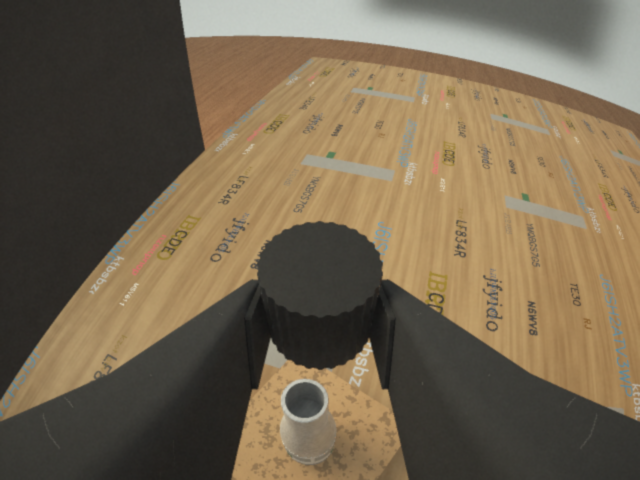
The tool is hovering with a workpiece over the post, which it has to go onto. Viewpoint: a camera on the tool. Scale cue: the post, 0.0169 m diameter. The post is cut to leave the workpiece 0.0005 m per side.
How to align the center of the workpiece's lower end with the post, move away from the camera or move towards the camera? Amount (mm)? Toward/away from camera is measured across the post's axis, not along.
Away, 0.7 mm

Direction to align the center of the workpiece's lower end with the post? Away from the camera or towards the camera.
Away

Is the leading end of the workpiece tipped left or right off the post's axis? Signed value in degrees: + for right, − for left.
0
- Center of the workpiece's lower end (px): (320, 323)
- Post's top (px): (304, 399)
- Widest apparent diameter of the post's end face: 48 px
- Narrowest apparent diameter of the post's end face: 44 px
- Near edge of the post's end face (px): (305, 422)
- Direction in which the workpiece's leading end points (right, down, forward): [0.00, 0.71, 0.71]
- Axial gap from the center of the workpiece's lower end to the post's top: 52.3 mm
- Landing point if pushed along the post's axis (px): (320, 400)
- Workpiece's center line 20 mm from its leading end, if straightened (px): (320, 266)
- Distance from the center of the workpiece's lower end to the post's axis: 5.4 mm
